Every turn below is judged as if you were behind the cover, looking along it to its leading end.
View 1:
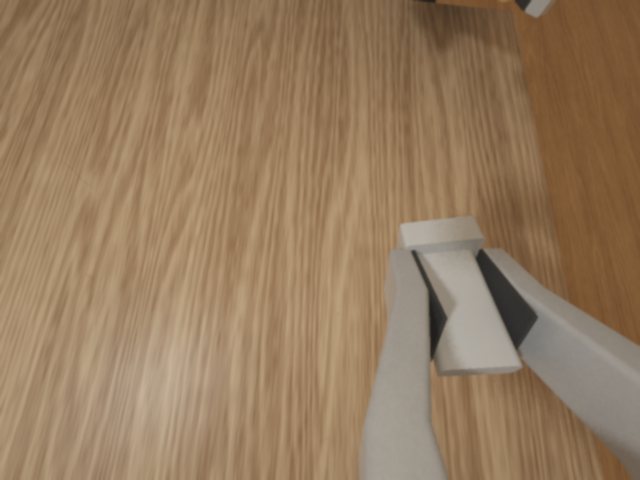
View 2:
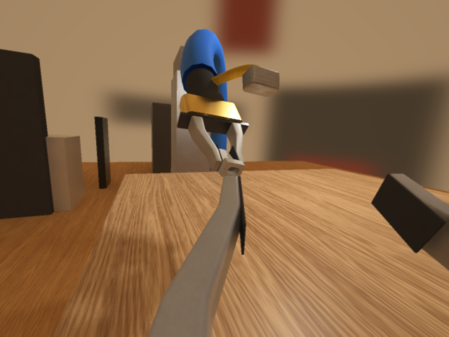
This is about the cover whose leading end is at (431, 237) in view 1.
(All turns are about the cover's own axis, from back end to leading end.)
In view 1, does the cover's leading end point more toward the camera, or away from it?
away
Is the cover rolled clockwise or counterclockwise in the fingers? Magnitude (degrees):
8° counterclockwise
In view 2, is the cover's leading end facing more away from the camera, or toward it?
toward
